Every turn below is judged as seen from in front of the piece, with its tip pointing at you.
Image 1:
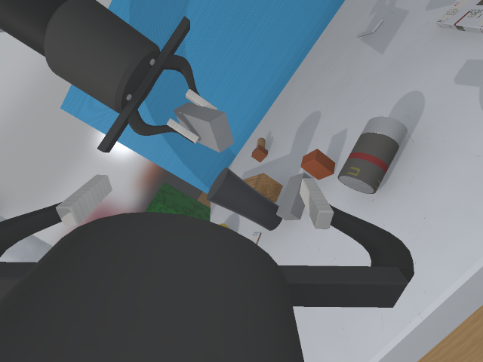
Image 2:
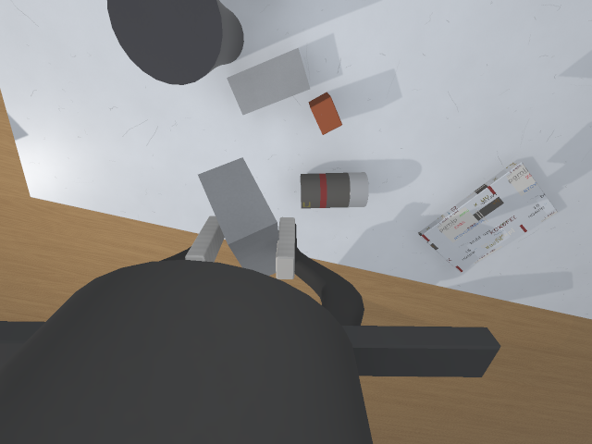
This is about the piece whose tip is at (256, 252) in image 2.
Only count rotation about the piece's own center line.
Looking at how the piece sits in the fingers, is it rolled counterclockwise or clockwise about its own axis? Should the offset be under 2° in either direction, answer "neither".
clockwise
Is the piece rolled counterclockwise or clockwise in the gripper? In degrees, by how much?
27.8° clockwise
